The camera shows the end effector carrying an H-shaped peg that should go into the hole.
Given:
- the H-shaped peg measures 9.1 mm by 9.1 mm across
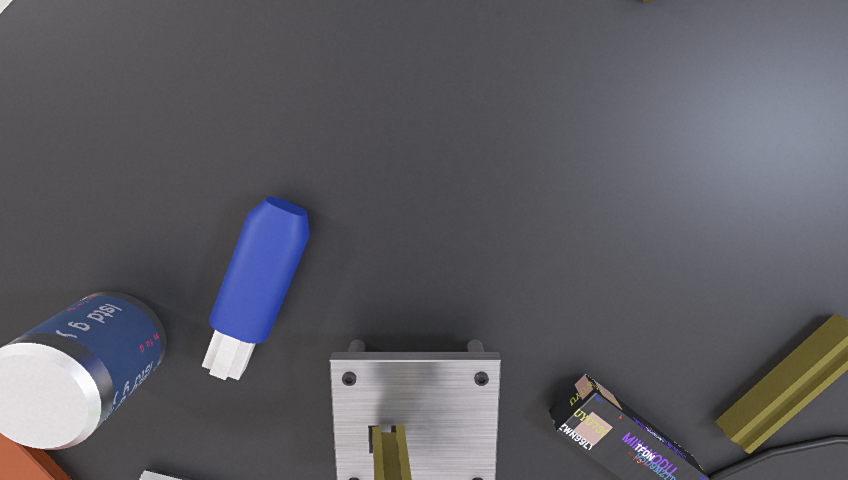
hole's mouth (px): (385, 439)
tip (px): (388, 438)
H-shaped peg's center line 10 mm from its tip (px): (390, 461)
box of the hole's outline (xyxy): [368, 425, 401, 453]
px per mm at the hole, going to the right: 3.4
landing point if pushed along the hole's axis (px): (389, 430)
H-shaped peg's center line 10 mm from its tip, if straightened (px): (385, 462)

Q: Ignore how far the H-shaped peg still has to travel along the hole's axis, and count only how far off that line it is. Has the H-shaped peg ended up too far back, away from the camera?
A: No

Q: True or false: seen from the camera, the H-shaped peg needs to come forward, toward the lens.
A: False

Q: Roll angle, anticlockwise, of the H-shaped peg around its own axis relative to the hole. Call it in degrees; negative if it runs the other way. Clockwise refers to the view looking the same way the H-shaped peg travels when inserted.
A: 0

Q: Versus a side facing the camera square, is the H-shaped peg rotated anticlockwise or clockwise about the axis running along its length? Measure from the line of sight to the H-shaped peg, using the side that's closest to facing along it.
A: clockwise

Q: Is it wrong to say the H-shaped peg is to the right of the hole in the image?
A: No

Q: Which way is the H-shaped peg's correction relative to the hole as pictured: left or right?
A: Left

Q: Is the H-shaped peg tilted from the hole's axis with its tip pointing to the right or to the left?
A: left

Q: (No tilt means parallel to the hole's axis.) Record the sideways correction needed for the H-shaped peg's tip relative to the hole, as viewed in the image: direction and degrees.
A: Right, 7°
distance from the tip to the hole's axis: 3.3 mm
